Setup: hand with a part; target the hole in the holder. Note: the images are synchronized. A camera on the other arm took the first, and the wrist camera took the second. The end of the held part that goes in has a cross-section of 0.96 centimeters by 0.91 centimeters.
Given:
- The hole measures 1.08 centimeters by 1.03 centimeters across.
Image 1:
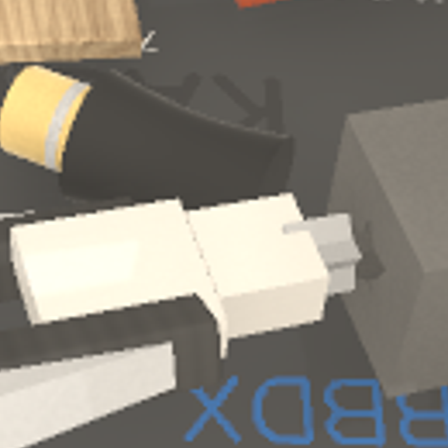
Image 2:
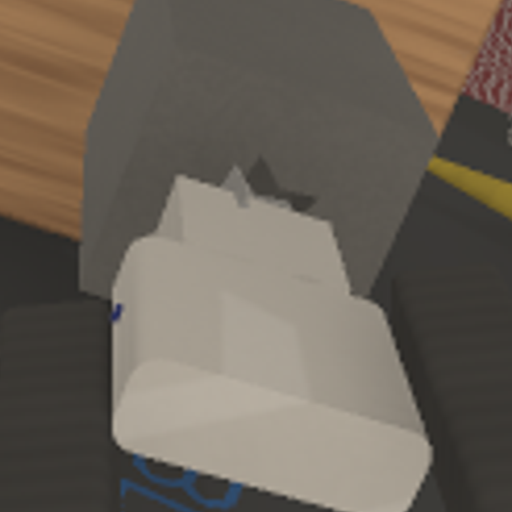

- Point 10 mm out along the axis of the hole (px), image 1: (288, 273)
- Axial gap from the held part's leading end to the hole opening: 1.6 mm
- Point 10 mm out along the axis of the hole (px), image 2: (267, 261)
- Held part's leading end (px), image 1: (347, 248)
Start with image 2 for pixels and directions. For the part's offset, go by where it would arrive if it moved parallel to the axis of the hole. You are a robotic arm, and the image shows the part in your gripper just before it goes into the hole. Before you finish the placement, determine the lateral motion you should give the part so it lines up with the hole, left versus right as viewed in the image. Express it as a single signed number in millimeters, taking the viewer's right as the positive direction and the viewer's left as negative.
+2.1 mm
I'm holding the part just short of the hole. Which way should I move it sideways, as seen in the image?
Right.
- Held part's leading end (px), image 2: (233, 216)
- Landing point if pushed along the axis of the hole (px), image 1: (360, 246)
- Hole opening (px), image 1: (367, 258)
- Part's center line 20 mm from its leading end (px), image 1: (188, 278)
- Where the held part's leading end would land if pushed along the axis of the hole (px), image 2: (232, 209)
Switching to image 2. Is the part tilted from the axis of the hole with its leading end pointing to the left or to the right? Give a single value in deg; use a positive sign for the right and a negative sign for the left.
0
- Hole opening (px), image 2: (257, 215)
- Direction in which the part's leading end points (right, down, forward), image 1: [0.93, -0.19, 0.30]
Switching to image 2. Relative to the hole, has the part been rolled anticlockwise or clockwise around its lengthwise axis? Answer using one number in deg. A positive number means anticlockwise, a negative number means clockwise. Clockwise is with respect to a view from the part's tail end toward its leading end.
1
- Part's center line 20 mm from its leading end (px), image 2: (251, 318)
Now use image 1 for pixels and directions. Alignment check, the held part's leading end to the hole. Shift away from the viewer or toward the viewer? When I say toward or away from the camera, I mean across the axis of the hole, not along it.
Toward
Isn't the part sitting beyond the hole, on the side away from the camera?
Yes
